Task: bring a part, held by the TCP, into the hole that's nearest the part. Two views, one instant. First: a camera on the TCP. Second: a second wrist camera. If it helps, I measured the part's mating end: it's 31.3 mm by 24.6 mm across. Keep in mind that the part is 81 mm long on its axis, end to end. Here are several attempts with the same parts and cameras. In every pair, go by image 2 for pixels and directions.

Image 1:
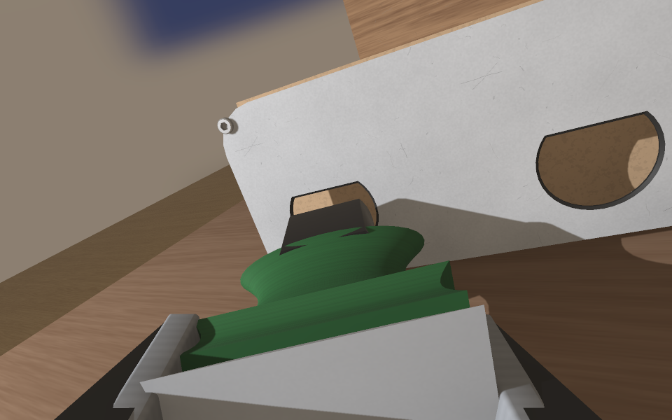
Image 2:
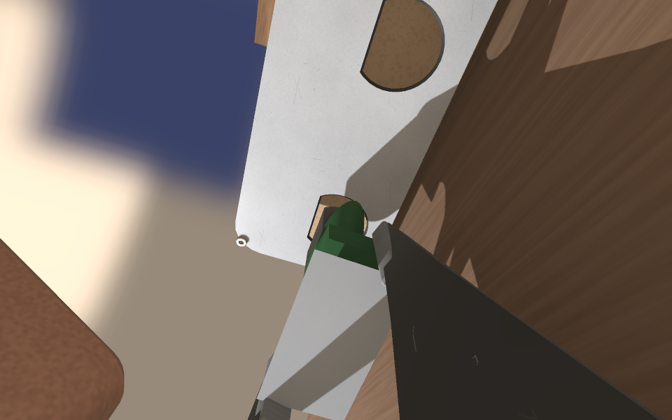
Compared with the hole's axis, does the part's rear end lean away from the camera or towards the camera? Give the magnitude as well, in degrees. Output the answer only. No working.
13.6° towards
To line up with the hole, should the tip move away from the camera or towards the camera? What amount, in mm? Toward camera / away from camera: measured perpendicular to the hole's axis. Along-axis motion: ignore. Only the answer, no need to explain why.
2.3 mm away
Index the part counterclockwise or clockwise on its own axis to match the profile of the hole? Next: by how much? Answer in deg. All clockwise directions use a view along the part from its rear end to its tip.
3.3° counterclockwise
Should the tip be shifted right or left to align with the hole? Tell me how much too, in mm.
0.3 mm left
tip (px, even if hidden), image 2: (332, 234)
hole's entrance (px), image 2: (333, 223)
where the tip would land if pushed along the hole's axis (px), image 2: (335, 220)

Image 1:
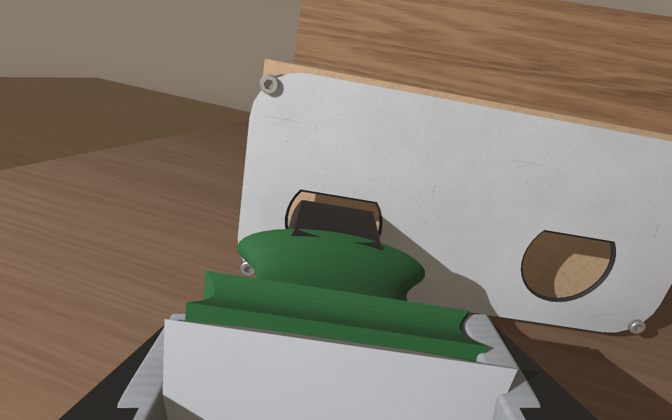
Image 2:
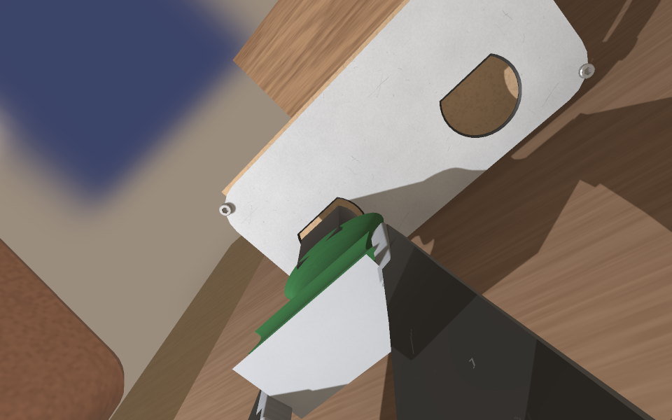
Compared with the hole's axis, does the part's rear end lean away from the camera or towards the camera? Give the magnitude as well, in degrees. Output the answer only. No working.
0.4° away
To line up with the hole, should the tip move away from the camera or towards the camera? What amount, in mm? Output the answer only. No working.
0.2 mm towards
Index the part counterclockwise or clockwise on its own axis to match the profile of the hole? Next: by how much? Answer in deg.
0.0°
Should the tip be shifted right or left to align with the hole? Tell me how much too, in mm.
0.2 mm right
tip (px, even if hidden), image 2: (332, 233)
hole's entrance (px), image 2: (333, 230)
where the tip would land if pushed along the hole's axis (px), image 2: (332, 231)

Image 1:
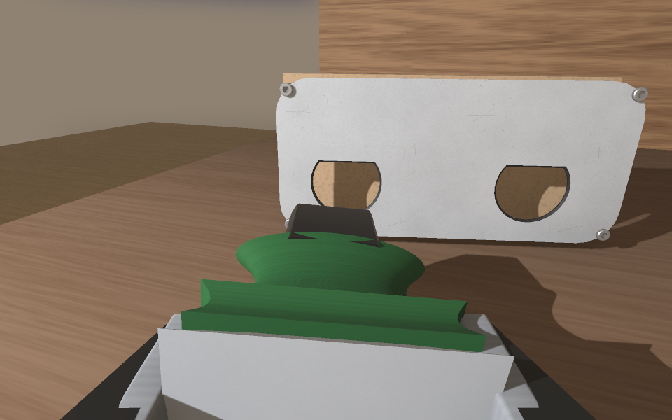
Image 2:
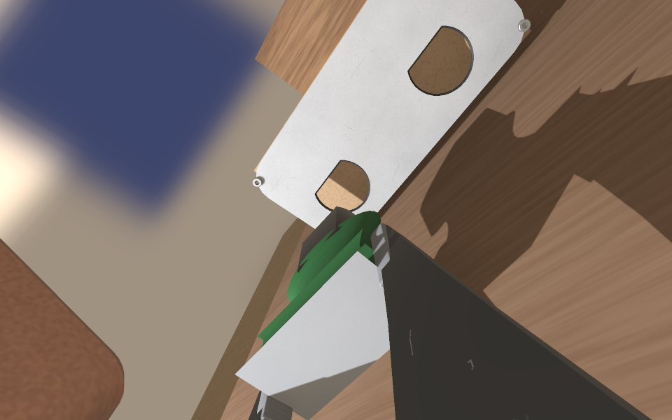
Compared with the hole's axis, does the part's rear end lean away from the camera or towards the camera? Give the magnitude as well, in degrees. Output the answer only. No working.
3.5° towards
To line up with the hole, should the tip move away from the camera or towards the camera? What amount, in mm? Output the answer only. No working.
2.4 mm towards
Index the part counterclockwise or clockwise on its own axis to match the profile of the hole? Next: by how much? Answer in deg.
5.4° counterclockwise
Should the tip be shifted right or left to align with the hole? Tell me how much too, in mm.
1.5 mm right
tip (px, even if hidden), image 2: (332, 234)
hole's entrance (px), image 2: (341, 187)
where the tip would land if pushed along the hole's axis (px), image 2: (339, 190)
